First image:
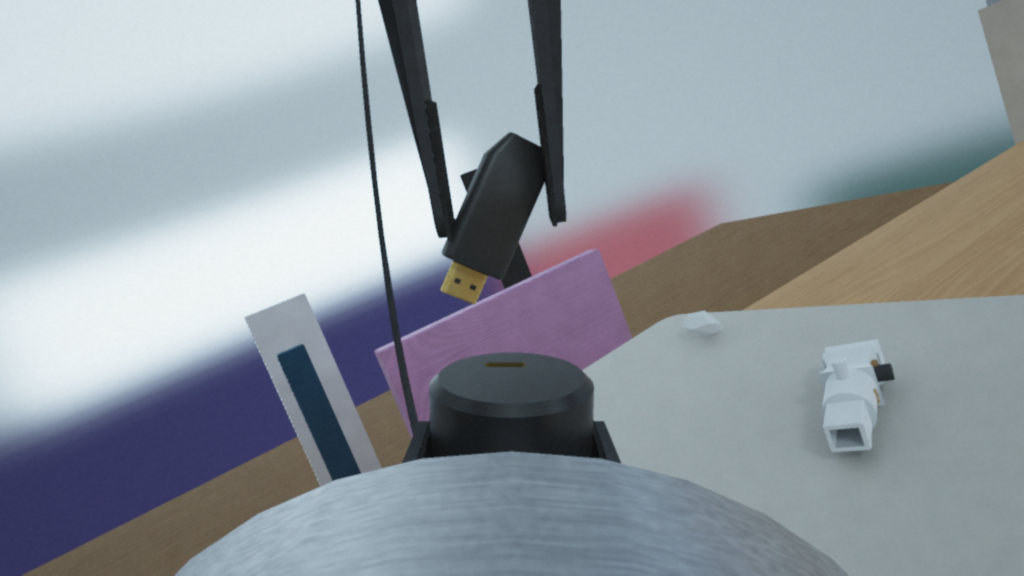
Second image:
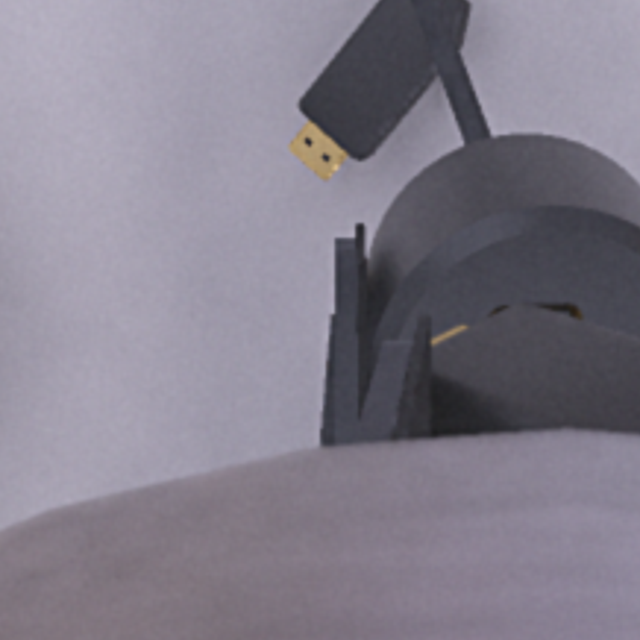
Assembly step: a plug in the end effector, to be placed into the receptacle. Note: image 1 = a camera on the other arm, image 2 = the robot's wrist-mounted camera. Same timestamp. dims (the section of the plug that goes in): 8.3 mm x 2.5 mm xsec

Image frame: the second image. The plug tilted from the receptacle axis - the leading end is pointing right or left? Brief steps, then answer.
Leading end at [433, 354]
30 mm back along its center line: [628, 435]
If it were straight, that would be at [456, 530]
The difference has a component of 188.0 px right
At about 14.81 px/mm, that's 188.0 / 14.81 = 12.7 mm
Its rear end leans asin(12.7 / 30) = 25° that way, so its leading end points left
Final answer: Left
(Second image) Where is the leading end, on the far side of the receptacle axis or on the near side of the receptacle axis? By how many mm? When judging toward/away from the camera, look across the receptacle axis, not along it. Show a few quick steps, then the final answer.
The second image: leading end at [433, 354], receptacle at [535, 319]
The first image: leading end at [457, 297], receptacle at [505, 364]
Let g be the gap along the axis, d the offset away from the second image's camera, and s the offset to the right in the second image
s ≈ -9.3 mm
In the second image it looks 0.2 mm out along the axis: 0.38 g + 0.92 d + 0.07 s = 0.2
In the first image it looks 14.2 mm out along the axis: 0.95 g - 0.32 d + 0.06 s = 14.2
Solving: g = 13.9 mm, d = -4.8 mm
Final answer: Near side, 4.8 mm
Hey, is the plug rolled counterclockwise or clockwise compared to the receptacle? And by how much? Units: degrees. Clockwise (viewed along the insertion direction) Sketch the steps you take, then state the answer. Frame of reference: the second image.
Across its leading end, its midline runs from [428, 340] to [437, 368]
Matched to the receptacle, that would run from [432, 339] to [433, 369]
So it's rolled about 15° counterclockwise
Final answer: Counterclockwise, 15 degrees
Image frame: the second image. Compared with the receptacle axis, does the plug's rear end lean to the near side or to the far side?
Near side
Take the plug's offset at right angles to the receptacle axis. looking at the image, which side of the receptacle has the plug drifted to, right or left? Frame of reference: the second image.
left
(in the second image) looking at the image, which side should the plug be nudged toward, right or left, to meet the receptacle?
right
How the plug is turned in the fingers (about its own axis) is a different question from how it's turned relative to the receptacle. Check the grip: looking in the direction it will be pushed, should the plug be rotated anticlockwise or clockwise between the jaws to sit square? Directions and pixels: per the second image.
It should be rotated clockwise between the jaws.
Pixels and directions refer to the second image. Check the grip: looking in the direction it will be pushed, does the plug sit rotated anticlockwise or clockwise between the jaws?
It sits rotated anticlockwise between the jaws.
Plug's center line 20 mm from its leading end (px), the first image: [495, 211]
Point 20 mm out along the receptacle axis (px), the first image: [505, 272]
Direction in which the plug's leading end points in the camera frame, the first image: [-0.40, 0.92, 0.01]
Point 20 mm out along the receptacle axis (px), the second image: [562, 411]
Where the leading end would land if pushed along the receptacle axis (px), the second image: [424, 294]
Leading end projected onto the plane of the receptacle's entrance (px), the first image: [458, 360]
